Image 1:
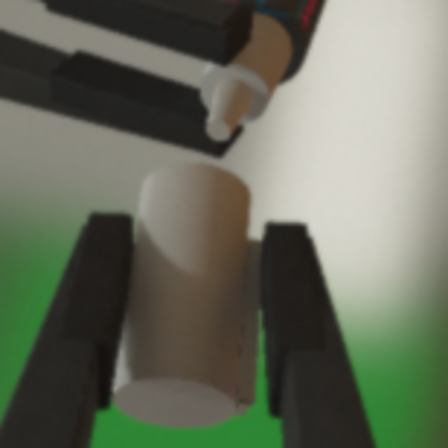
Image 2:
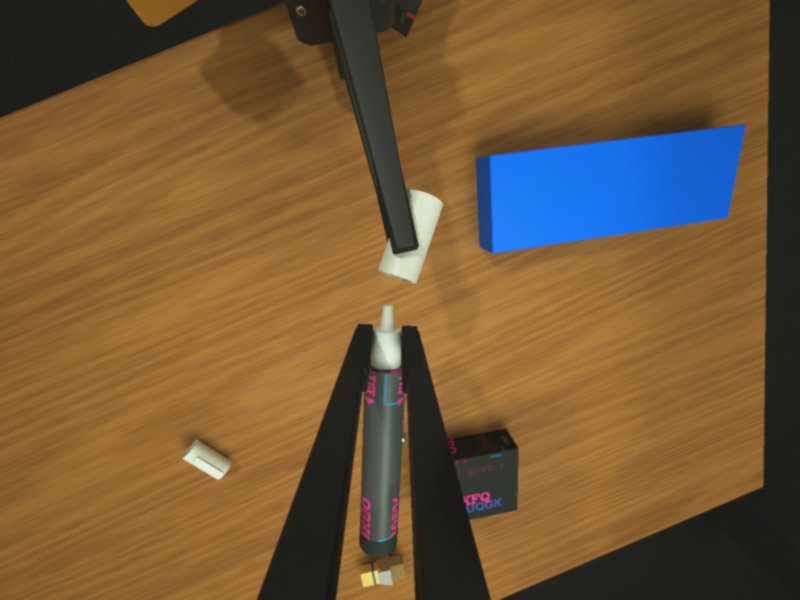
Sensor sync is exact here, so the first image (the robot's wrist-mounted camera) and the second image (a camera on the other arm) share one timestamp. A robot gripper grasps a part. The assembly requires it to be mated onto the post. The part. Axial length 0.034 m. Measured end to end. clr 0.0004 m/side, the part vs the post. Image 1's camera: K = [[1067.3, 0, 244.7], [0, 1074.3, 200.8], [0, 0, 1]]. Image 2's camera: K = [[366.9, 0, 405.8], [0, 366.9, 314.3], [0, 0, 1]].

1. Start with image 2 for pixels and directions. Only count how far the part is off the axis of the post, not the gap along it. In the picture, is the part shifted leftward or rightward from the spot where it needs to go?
It's shifted rightward.

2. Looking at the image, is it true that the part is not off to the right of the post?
No

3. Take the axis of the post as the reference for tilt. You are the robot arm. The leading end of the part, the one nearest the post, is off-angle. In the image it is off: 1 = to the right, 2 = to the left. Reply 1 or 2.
2

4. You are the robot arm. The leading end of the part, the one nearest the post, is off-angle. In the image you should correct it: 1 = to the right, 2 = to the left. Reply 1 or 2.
1

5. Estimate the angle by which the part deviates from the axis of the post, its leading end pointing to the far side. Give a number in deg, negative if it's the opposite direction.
-11

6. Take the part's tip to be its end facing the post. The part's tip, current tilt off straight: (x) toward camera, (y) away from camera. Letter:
x
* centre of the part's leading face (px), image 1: (197, 192)
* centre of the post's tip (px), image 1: (218, 130)
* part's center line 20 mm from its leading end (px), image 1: (184, 311)
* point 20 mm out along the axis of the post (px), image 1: (183, 210)
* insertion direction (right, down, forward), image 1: [0.23, -0.62, 0.75]
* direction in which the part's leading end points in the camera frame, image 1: [0.07, -0.83, 0.55]
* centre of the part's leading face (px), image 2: (397, 277)
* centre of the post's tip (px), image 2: (388, 305)
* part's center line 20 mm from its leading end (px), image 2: (412, 230)
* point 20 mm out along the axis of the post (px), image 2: (390, 257)
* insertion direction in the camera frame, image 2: [-0.05, 0.97, 0.22]
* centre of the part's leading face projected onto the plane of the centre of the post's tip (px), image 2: (395, 306)
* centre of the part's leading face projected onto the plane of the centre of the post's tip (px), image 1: (217, 146)

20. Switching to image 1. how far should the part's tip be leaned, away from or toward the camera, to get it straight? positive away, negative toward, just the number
+13°
